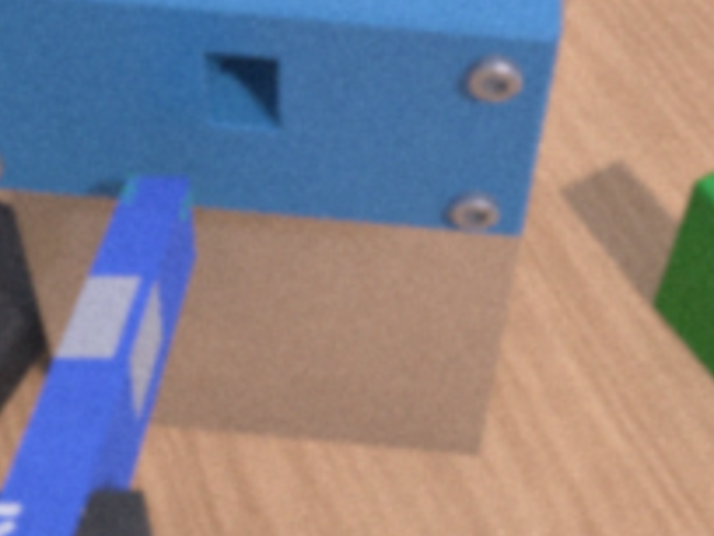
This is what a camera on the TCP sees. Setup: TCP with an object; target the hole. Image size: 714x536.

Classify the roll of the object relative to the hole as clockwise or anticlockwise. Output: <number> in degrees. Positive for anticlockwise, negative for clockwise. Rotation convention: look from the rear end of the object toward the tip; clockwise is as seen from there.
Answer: 5
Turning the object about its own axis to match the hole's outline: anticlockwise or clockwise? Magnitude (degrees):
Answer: 5 degrees clockwise
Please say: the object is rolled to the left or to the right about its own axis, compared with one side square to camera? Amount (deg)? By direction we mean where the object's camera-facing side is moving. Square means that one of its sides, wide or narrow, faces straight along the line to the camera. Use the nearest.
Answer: 21 degrees left
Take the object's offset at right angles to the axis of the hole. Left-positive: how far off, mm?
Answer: 5 mm
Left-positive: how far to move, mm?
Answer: -5 mm
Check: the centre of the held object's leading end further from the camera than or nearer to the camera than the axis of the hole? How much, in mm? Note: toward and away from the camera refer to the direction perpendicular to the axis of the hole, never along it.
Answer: 13 mm further
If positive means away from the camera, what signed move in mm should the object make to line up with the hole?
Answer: -13 mm
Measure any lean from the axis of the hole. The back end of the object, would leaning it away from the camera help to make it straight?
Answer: Yes
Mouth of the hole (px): (241, 93)
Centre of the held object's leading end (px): (162, 217)
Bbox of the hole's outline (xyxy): [201, 53, 278, 131]
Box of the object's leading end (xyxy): [128, 176, 195, 257]
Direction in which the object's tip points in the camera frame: [0.00, -0.39, 0.92]
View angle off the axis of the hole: 50 degrees
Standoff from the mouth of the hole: 7 mm
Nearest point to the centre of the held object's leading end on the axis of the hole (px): (228, 150)
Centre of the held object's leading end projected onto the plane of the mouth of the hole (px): (176, 161)
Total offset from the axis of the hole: 13 mm
